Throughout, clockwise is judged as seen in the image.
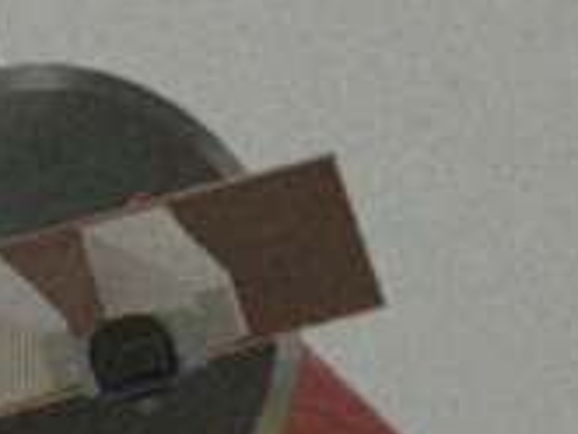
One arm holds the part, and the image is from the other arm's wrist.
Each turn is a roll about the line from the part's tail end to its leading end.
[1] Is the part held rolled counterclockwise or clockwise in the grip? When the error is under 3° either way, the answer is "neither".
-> neither
